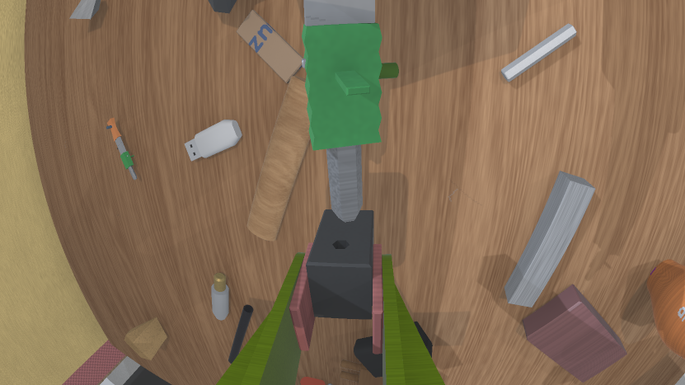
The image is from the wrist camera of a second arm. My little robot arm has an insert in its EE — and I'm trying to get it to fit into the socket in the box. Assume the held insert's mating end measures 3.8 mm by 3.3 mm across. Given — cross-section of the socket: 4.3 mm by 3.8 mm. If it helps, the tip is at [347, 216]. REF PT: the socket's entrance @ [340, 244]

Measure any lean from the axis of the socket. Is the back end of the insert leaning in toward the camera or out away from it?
toward
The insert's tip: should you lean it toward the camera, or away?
toward
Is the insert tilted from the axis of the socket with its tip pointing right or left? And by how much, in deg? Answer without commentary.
1° right
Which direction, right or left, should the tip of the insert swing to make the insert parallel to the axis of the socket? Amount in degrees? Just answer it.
1° left
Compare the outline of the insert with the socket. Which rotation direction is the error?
Counterclockwise
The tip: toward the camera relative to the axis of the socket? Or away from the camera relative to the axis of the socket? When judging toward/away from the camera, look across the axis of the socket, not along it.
Toward
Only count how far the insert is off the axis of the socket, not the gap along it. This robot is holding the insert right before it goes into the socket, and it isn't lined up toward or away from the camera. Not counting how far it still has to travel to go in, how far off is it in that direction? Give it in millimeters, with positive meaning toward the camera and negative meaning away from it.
+31.2 mm
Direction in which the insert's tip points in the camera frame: [0.00, 0.88, 0.47]
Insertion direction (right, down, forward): [0.00, 0.95, 0.32]
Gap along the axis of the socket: 25.5 mm
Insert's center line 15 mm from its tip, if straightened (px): [344, 90]
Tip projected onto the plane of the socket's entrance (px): [355, 345]
